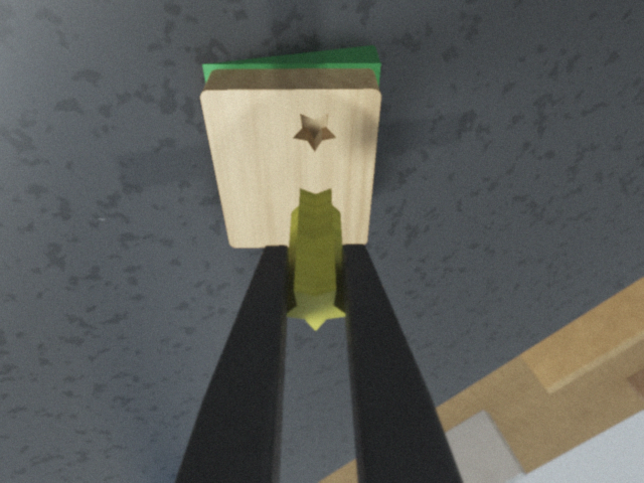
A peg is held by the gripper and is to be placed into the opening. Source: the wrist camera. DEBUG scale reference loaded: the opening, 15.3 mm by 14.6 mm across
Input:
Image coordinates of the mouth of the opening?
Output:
[314, 131]
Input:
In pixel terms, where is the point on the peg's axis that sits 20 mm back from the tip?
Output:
[315, 251]
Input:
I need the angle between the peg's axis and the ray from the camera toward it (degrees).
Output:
36°
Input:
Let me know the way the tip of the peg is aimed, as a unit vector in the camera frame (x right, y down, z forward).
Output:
[-0.01, -0.67, 0.74]
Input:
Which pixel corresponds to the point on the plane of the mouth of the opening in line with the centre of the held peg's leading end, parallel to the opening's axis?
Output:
[314, 149]
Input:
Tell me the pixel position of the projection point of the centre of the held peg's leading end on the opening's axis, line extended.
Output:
[315, 186]
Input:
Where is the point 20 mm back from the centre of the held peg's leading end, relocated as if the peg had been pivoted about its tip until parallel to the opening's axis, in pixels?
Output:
[316, 252]
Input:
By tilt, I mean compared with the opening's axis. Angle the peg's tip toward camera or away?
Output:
toward
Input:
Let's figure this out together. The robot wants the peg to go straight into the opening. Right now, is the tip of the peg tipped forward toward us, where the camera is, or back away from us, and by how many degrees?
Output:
Back away from us, 2 degrees.
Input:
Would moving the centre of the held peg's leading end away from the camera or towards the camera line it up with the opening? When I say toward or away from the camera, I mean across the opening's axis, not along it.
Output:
towards
